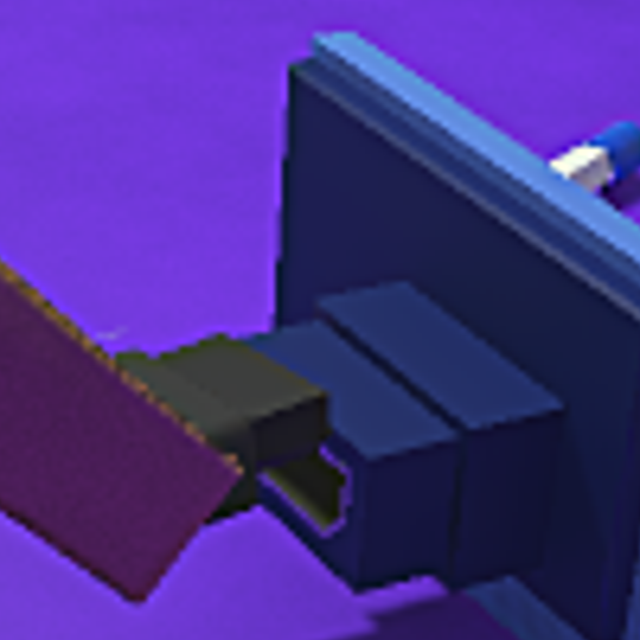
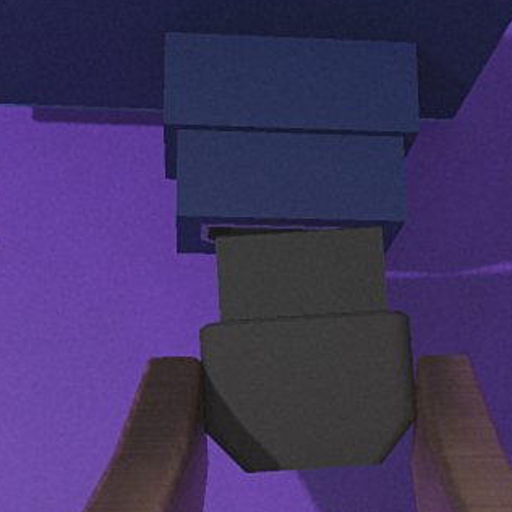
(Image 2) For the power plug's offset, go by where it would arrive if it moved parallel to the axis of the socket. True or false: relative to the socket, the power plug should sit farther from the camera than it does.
True
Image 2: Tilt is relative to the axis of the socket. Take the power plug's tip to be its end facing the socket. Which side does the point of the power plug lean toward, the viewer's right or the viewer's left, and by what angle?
The viewer's left, 3°
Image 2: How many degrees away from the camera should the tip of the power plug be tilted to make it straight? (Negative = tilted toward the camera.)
6°
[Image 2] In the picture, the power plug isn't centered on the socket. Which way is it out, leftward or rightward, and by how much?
Rightward, 2 mm
